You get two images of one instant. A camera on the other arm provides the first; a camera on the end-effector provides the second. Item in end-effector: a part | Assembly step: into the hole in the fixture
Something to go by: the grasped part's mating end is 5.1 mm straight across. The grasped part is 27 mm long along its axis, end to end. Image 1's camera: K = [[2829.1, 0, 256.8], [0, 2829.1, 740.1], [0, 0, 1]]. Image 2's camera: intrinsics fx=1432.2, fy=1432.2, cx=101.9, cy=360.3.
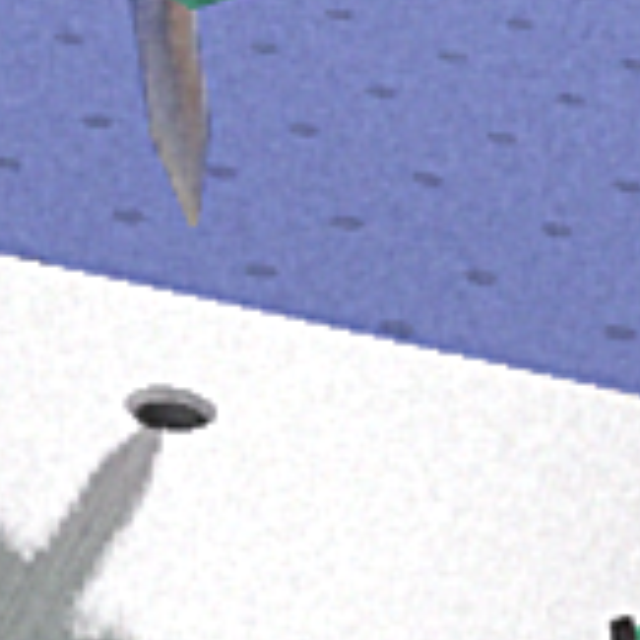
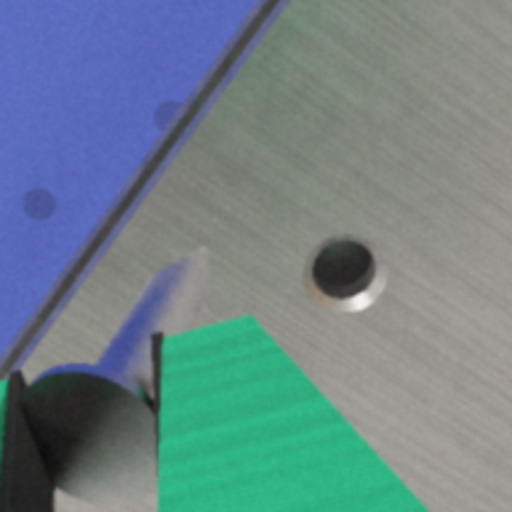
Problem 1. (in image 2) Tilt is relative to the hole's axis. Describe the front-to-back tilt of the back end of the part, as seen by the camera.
Leaning away from the camera

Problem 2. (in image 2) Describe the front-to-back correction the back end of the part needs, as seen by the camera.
Leaning toward the camera

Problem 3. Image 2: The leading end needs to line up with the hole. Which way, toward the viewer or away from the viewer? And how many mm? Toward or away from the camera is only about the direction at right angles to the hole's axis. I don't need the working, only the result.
8.2 mm away

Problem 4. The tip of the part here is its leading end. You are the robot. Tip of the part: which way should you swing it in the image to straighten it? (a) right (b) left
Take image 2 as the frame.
b

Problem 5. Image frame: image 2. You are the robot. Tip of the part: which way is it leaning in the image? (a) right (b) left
a

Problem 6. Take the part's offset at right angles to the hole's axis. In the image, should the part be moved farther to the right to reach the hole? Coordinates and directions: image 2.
Yes

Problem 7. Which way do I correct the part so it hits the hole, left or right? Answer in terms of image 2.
right

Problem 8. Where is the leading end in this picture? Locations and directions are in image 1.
(193, 225)

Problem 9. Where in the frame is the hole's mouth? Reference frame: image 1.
(170, 408)

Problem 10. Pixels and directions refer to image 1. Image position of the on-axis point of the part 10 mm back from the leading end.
(176, 98)

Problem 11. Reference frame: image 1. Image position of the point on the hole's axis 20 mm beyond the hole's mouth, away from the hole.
(200, 165)

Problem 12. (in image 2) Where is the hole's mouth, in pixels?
(345, 274)

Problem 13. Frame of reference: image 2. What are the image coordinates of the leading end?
(204, 250)

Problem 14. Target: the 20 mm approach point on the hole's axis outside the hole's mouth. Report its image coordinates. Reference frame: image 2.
(374, 374)

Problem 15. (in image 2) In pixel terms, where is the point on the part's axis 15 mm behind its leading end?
(146, 347)

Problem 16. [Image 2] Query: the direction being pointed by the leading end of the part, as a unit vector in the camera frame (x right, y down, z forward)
[0.34, -0.54, 0.77]

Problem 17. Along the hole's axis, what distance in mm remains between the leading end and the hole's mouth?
8.7 mm

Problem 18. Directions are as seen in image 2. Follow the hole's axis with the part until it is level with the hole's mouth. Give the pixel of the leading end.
(201, 213)

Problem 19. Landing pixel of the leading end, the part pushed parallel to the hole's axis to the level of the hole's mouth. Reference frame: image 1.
(181, 324)
